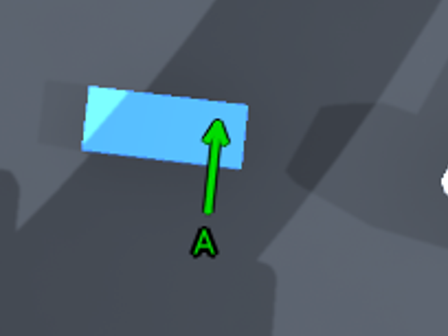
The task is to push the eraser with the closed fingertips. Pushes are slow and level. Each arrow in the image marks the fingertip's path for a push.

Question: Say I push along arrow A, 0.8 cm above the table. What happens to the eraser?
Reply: It slides, and turns counterclockwise by about 30° (seen from above).
